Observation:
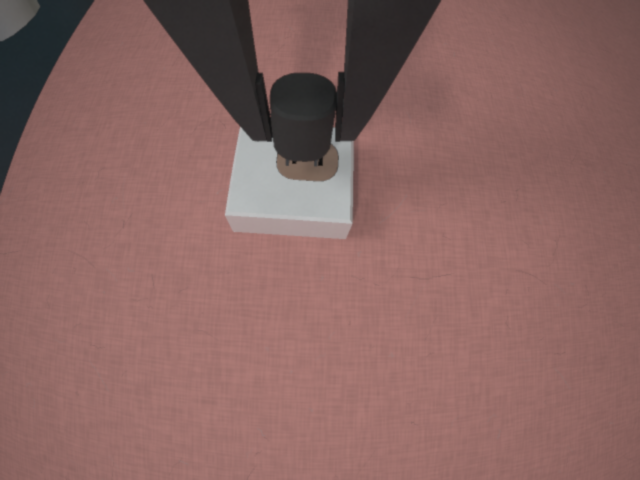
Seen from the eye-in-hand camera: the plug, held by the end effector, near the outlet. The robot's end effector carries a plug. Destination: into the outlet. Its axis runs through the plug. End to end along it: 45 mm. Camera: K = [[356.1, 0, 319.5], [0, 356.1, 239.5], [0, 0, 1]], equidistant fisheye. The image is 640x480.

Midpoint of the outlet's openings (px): (307, 158)
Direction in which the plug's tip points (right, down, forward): [-0.06, 0.35, 0.94]
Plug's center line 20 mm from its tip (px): (302, 134)
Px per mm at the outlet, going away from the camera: 1.8
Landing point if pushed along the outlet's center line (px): (301, 170)
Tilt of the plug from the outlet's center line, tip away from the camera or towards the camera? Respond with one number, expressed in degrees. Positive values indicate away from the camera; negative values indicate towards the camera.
-2.7
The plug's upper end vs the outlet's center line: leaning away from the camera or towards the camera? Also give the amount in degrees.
2.7° away
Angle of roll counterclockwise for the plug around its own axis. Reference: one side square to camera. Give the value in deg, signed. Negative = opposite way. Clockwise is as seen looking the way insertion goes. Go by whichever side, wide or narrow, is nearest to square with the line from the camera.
-0.8
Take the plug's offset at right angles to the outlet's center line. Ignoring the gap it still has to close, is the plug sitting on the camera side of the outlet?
Yes
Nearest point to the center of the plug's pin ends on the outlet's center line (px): (308, 148)
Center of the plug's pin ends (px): (301, 160)
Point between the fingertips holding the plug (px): (303, 136)
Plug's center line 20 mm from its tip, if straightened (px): (302, 136)
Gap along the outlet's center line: 9.2 mm
